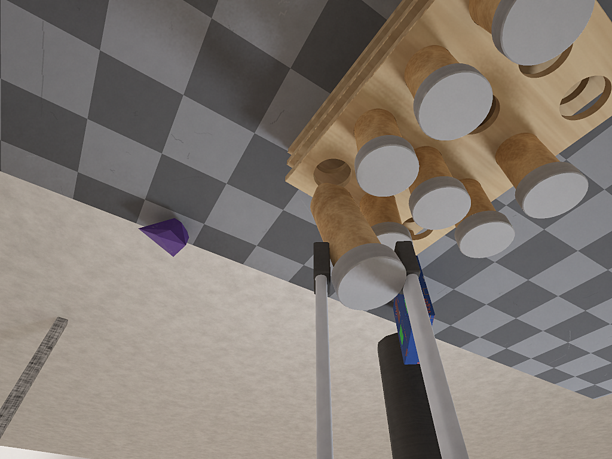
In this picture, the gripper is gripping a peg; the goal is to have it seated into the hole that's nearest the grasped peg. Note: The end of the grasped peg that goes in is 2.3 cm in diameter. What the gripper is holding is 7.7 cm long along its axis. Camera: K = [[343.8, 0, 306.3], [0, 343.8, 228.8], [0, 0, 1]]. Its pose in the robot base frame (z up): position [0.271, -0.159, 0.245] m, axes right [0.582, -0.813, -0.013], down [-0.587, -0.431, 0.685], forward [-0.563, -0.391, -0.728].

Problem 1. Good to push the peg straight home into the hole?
Not yet. Tilt the peg's tail end 13.0° left and 6.9° farther from the camera, pivoting on its tip. Move the peg 5.0 mm right and 1.6 mm farther from the camera. Then guide it straight in.
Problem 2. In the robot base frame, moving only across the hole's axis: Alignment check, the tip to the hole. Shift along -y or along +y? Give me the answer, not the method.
-y
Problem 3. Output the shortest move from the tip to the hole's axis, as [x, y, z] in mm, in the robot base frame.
[2.1, -4.9, 0.0]
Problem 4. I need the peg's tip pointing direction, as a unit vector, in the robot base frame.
[-0.24, 0.09, -0.97]
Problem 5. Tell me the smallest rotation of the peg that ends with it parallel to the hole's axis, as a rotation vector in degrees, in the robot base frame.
[-5, -14, 0]
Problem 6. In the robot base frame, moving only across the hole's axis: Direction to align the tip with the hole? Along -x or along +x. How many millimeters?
+x, 2.1 mm
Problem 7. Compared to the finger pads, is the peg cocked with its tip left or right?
left
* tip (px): x=324, y=192
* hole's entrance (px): x=332, y=175
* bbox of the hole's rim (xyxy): [313, 158, 351, 190]
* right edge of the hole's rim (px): x=351, y=173
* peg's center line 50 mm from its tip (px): x=351, y=244
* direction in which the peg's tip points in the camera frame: [-0.20, -0.57, 0.80]
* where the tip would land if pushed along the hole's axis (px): x=324, y=173
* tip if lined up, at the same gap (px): x=333, y=193
